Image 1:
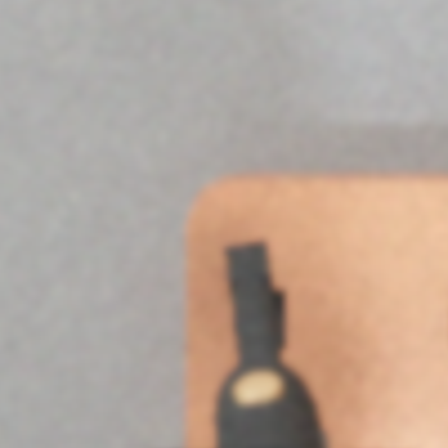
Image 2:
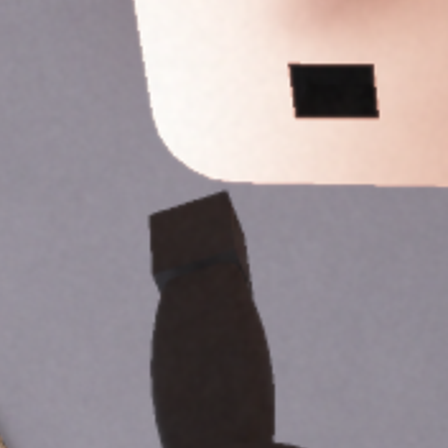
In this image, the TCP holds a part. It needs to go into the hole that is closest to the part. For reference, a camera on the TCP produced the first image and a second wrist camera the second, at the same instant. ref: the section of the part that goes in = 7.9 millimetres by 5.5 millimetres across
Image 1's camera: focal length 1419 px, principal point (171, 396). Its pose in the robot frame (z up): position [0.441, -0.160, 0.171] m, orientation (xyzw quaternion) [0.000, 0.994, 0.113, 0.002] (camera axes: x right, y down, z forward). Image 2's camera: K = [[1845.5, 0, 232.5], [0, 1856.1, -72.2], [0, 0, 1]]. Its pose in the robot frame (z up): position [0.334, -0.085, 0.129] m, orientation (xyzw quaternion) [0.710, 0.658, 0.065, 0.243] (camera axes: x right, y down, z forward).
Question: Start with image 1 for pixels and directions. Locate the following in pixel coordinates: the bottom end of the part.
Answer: (250, 268)
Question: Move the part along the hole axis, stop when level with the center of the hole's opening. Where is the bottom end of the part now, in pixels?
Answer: (243, 249)
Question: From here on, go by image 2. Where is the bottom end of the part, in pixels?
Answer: (196, 224)
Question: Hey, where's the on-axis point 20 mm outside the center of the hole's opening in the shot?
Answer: (295, 200)
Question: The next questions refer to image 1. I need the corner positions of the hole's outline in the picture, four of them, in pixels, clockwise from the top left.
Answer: (241, 288), (287, 288), (286, 349), (241, 349)
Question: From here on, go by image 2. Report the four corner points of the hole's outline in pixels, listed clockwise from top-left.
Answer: (287, 63), (373, 63), (379, 119), (294, 118)
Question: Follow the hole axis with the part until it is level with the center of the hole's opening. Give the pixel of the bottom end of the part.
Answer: (242, 116)
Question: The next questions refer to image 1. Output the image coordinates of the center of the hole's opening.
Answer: (264, 319)
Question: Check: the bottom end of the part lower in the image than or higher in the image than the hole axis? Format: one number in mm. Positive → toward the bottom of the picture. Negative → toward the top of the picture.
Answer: -10.1
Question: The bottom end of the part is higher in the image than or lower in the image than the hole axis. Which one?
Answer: higher
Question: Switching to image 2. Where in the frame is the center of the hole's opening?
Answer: (333, 91)
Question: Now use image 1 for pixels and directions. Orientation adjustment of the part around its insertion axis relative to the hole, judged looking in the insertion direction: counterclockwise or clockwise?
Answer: clockwise
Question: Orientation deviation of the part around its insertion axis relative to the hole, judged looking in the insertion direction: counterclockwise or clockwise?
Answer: counterclockwise
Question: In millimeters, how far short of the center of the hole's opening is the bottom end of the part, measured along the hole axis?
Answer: 19.8 mm
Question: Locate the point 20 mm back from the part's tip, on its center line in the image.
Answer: (258, 341)
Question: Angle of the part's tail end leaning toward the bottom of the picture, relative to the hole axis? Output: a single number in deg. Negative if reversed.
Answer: 17
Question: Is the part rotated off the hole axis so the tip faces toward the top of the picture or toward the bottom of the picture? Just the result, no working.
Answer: up
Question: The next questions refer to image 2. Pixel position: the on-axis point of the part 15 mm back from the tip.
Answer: (206, 317)
